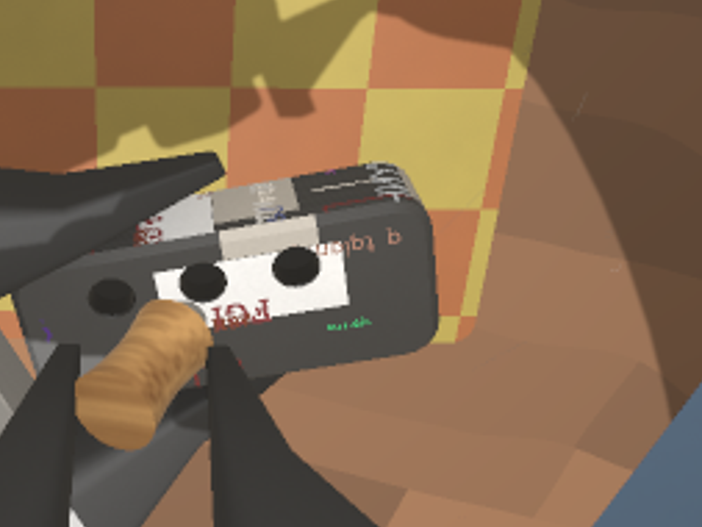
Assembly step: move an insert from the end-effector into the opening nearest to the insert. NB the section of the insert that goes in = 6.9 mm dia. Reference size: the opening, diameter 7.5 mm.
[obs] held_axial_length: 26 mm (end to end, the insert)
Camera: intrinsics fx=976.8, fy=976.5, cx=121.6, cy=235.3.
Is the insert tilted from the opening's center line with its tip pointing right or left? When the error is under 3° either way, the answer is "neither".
right
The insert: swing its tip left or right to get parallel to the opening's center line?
left
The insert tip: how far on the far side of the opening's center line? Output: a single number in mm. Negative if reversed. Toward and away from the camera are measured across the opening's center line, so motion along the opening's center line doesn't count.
1.1
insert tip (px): (188, 317)
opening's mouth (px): (202, 283)
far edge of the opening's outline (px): (204, 301)
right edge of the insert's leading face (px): (208, 321)
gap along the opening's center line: 8.3 mm
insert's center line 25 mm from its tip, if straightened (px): (194, 419)
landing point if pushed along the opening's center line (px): (186, 289)
